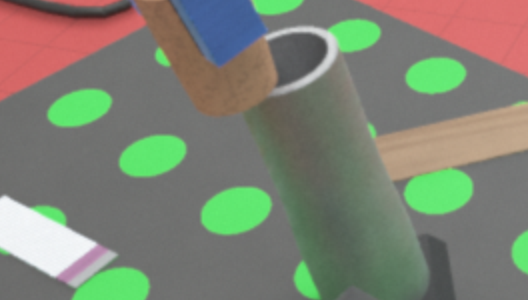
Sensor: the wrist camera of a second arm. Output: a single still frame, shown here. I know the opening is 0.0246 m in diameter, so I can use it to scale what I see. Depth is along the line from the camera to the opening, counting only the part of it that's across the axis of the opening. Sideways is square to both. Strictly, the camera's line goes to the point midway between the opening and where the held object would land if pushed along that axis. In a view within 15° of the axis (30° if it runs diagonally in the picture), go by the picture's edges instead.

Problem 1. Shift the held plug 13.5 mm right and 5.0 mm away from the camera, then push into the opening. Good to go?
Yes. It's already straight, so go ahead.
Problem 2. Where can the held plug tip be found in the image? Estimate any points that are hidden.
(235, 89)
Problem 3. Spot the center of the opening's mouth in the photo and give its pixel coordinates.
(282, 59)
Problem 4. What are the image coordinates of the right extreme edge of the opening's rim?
(326, 41)
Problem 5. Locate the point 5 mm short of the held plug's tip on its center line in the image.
(228, 73)
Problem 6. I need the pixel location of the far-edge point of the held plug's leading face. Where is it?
(227, 68)
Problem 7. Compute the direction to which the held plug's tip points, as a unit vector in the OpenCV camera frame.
[0.18, 0.78, 0.59]
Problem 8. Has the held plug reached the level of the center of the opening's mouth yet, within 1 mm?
Yes
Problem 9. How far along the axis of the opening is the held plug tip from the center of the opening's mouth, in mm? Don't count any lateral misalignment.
0.2 mm
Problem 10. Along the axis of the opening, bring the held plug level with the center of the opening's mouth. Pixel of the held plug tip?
(236, 89)
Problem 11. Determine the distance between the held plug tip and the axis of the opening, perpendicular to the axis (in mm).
14.4 mm
